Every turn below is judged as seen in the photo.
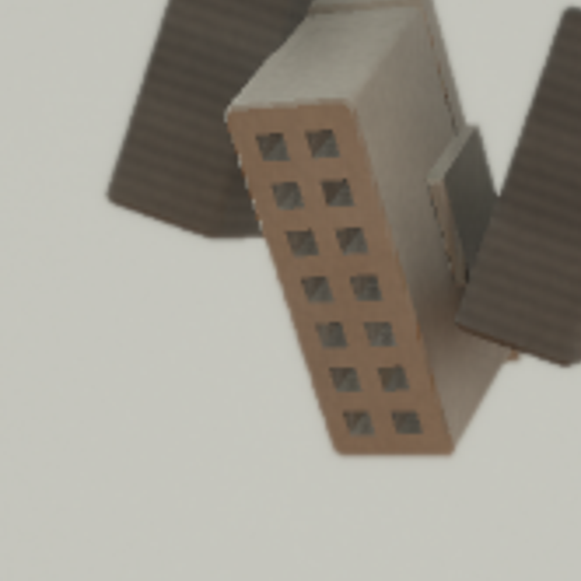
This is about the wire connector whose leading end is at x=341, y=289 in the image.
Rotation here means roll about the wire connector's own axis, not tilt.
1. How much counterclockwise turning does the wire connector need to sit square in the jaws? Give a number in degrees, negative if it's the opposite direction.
-25.3
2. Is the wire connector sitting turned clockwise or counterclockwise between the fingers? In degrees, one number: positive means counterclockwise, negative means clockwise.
25.3
